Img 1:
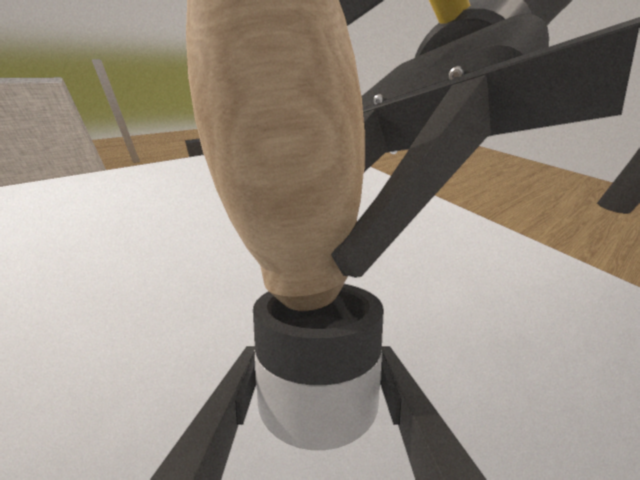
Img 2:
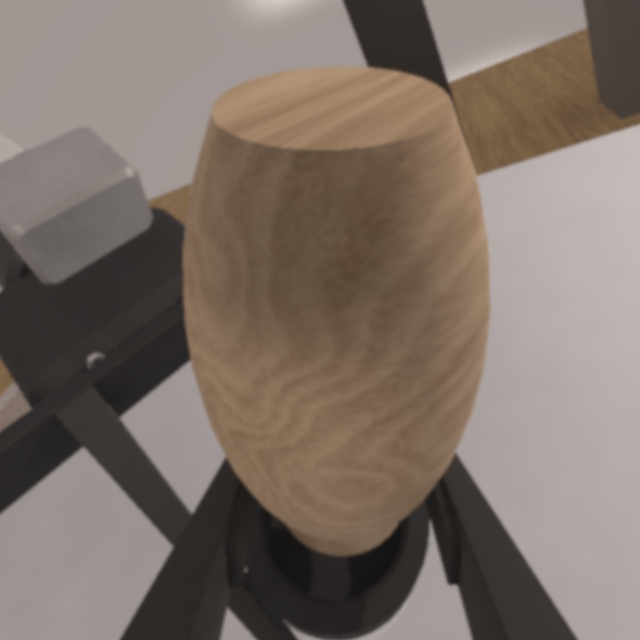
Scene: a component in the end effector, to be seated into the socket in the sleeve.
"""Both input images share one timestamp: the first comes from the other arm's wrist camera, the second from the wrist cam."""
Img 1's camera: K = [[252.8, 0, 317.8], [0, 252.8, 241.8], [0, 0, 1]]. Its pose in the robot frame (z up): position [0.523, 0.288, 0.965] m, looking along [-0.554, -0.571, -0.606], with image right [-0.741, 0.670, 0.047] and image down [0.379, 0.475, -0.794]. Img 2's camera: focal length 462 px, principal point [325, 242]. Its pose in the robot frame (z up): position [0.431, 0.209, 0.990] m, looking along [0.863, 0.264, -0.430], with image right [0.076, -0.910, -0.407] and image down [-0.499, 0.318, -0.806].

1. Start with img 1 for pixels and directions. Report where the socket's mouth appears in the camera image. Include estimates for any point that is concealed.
[318, 302]
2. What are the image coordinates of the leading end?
[310, 295]
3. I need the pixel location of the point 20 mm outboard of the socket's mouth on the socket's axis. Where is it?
[318, 239]
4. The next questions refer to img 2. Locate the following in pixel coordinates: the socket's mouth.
[333, 510]
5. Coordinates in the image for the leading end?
[341, 498]
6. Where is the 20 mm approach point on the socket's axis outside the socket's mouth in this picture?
[328, 478]
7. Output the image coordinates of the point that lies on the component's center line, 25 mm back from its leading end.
[339, 431]
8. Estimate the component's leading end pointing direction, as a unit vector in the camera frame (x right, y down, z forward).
[0.03, 0.81, 0.59]
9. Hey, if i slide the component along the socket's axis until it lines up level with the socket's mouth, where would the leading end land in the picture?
[341, 502]
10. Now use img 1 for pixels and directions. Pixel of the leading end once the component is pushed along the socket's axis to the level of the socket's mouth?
[310, 302]
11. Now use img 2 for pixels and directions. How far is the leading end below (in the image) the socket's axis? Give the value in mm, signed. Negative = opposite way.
-1.6
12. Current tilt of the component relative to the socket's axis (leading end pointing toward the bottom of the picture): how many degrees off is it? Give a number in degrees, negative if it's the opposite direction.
9
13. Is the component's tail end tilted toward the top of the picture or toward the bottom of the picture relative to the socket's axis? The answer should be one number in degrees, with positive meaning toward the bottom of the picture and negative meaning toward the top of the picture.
-9
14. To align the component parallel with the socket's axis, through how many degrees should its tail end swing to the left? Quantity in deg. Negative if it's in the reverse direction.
1
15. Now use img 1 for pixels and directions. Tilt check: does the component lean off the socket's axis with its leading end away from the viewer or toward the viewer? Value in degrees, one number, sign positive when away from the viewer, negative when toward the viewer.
5
